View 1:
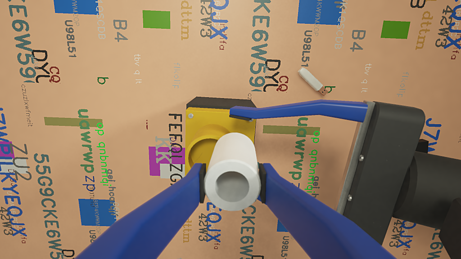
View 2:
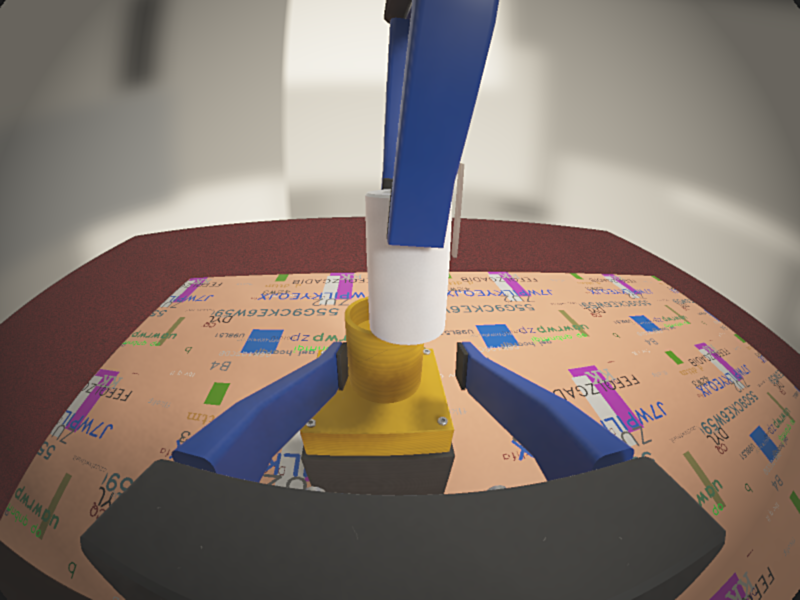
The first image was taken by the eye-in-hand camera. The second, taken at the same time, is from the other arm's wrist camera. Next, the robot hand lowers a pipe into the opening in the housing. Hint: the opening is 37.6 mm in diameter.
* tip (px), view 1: (234, 152)
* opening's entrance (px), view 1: (209, 159)
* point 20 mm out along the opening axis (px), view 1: (207, 168)
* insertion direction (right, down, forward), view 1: [0.00, -0.24, 0.97]
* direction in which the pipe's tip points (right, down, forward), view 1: [0.04, -0.26, 0.97]
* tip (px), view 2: (407, 324)
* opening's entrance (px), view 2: (385, 312)
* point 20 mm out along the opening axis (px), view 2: (385, 277)
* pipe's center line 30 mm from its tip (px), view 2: (408, 261)
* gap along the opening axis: 6 mm
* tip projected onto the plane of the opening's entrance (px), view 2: (406, 334)
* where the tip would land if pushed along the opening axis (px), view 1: (234, 150)

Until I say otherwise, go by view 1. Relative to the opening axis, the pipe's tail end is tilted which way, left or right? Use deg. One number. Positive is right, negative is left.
-2.6

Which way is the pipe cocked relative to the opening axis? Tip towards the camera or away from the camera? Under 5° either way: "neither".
neither

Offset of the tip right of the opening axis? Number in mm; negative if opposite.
20

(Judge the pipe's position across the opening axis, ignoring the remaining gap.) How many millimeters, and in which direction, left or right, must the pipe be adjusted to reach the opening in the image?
20 mm, left

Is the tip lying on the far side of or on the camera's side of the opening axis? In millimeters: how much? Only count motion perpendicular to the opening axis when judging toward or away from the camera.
camera's side, 10 mm

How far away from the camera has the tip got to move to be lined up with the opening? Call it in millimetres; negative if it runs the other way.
10

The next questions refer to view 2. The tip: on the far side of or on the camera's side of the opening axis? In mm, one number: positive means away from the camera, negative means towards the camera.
-20

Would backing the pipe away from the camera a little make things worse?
No
